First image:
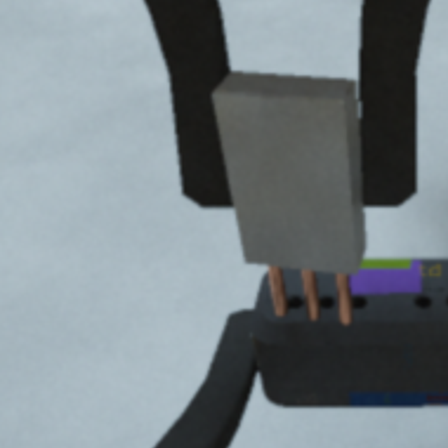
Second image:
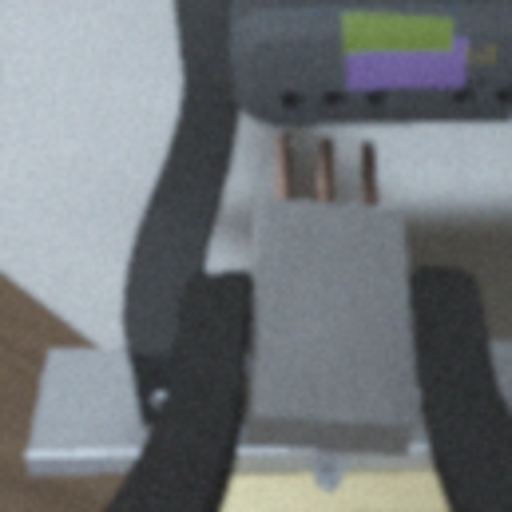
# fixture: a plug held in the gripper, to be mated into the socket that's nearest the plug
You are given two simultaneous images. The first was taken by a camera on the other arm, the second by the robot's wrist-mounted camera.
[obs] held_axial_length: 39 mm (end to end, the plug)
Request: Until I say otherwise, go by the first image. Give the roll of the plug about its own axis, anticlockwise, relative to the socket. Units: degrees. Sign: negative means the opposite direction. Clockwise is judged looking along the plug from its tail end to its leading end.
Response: -10

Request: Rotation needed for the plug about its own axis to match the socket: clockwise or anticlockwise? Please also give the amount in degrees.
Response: Anticlockwise, 10°

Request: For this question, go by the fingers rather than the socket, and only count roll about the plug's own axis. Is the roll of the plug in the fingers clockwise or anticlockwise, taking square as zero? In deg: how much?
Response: Clockwise, 10°

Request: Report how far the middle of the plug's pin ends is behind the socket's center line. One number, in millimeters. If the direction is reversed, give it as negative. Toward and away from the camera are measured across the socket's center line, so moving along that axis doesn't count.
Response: -4.7

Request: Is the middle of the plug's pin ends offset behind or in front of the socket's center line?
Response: In front

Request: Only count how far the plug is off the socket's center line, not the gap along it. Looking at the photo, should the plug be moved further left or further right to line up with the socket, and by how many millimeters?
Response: Further right, 2.2 mm

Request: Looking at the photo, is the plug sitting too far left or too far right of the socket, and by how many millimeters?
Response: Too far left, 2.2 mm

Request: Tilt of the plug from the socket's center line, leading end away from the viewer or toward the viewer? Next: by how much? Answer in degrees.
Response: 0°
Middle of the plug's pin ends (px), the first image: (314, 315)
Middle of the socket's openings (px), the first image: (327, 301)
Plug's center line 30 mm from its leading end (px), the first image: (292, 146)
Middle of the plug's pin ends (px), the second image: (326, 141)
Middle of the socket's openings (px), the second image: (335, 100)
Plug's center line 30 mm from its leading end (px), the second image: (330, 360)
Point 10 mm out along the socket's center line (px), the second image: (337, 164)
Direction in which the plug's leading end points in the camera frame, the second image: [-0.01, -0.72, 0.70]
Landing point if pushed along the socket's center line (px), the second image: (325, 128)
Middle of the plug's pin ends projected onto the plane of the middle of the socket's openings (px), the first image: (315, 324)
